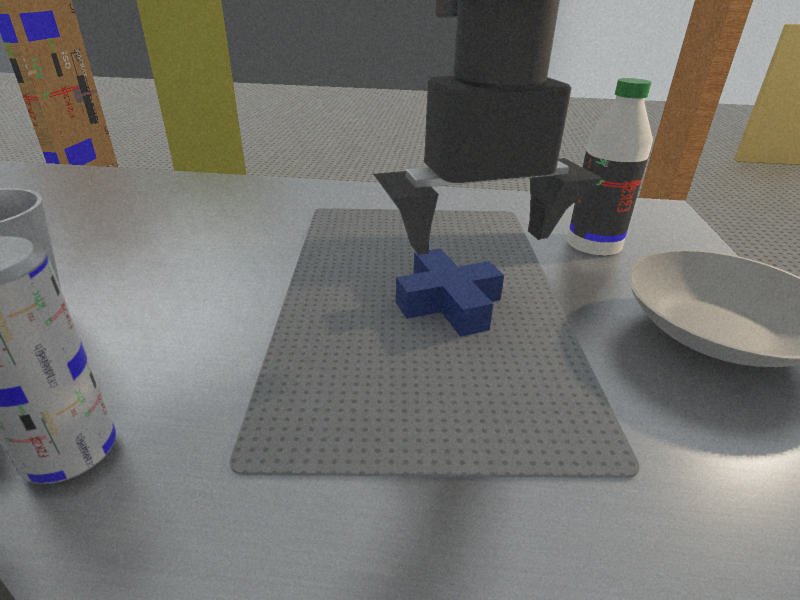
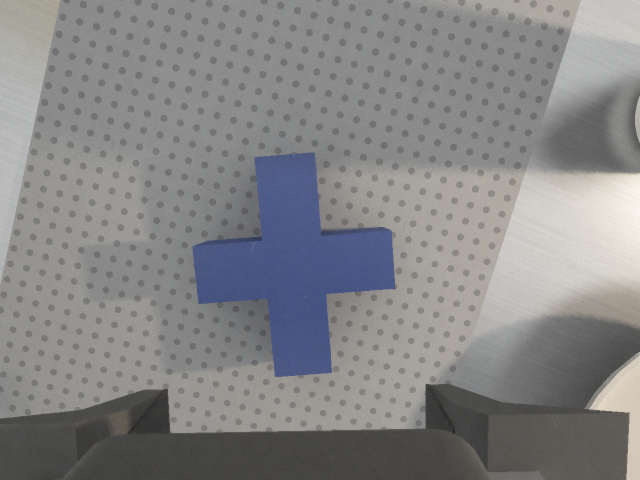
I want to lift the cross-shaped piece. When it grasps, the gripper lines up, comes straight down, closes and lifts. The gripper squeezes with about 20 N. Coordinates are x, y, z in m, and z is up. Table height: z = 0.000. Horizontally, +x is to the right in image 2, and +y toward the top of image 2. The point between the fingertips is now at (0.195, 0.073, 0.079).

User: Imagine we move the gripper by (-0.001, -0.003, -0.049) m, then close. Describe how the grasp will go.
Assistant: The fingers miss it, and close on air.

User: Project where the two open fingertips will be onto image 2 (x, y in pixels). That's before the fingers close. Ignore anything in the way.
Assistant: (203, 365) and (396, 362)
